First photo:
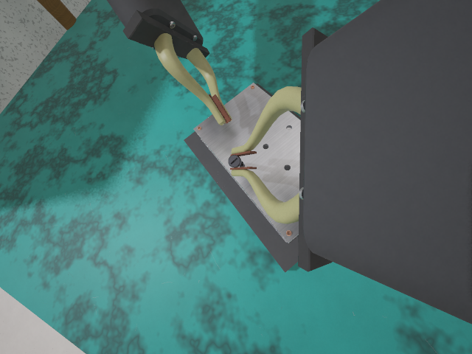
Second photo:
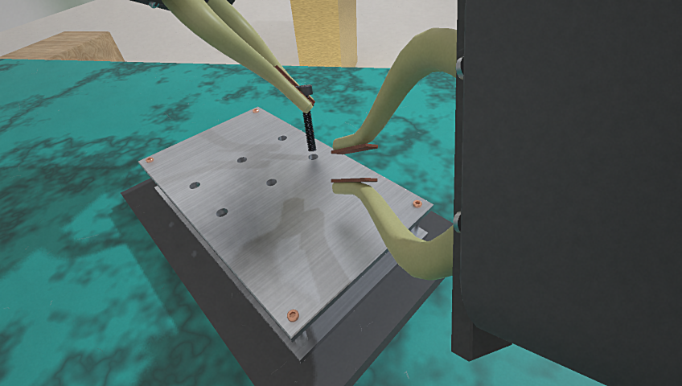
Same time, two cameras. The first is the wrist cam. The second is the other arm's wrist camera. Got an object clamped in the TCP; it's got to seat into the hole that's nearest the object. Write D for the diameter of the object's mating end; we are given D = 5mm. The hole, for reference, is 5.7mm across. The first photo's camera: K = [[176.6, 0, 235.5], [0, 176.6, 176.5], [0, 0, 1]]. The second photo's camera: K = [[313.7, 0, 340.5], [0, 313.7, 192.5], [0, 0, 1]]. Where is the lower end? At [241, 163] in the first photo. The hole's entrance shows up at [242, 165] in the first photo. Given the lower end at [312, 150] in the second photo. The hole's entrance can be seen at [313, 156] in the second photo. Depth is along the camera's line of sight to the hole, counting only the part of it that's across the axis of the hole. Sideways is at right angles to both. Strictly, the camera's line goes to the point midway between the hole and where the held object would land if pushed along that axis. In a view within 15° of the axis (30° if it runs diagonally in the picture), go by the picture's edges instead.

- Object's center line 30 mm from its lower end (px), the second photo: [304, 96]
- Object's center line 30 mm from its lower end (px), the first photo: [235, 161]
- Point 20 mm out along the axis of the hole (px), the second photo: [308, 126]
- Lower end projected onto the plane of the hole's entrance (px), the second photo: [313, 156]
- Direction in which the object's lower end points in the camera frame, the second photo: [0.11, 0.91, 0.40]
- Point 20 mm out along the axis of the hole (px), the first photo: [238, 156]
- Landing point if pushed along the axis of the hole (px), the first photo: [242, 165]
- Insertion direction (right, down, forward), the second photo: [0.06, 0.72, 0.69]
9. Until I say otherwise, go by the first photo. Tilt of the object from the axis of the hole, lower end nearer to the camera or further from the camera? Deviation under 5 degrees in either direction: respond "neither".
Further
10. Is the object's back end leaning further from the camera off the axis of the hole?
No
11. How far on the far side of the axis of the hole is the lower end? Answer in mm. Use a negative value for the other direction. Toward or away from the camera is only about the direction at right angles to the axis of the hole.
0
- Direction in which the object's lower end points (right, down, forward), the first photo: [0.18, -0.02, 0.98]
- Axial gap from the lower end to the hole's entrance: 4 mm
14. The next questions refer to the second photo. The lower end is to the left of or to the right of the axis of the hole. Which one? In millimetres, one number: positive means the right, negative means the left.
0
